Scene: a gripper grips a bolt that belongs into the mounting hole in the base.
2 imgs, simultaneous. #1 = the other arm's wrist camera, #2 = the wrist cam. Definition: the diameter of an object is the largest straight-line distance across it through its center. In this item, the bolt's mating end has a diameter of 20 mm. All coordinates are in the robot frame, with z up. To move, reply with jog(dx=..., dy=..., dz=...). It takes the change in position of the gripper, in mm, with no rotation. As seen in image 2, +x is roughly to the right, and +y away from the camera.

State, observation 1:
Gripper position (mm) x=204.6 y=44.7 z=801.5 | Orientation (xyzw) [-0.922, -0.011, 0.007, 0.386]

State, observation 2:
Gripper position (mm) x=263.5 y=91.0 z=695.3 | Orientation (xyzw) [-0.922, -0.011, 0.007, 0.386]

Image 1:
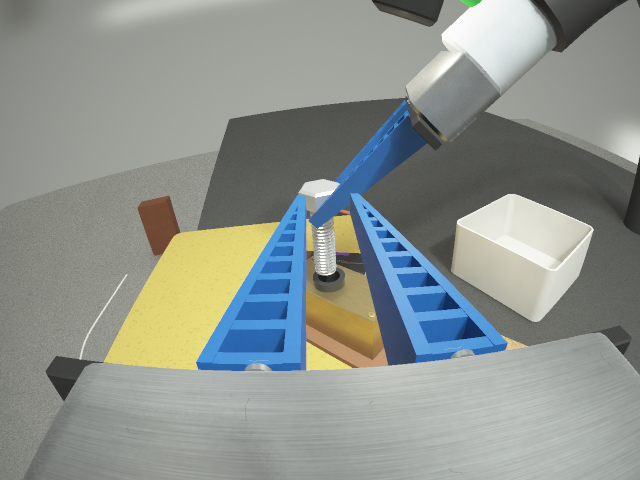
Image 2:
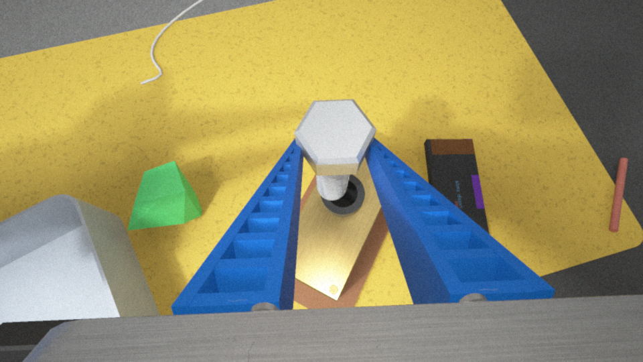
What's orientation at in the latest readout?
[-0.922, -0.011, 0.007, 0.386]
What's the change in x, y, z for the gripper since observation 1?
x=58.9 y=46.3 z=-106.2
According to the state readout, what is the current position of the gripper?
x=263.5 y=91.0 z=695.3
